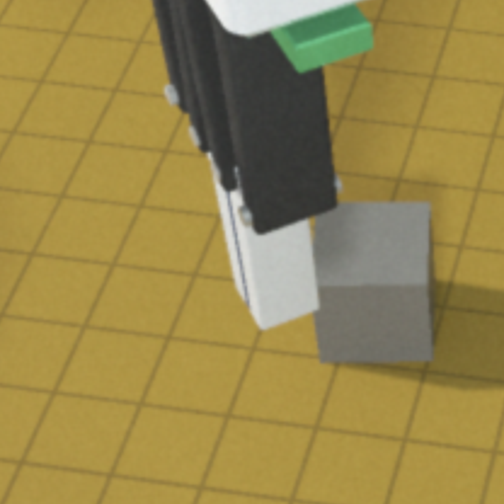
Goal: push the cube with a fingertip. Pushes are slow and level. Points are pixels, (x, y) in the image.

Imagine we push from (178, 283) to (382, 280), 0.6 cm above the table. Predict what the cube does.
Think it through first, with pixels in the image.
In the image, it goes mostly right.
The center of mass is at (374, 282). Projected to the push's height, it's at (377, 306).
The push's line passes above the center of mass.
Pushing right, above the center of mass, turns it clockwise.
Answer: It slides, and turns clockwise by about 35° (seen from above).
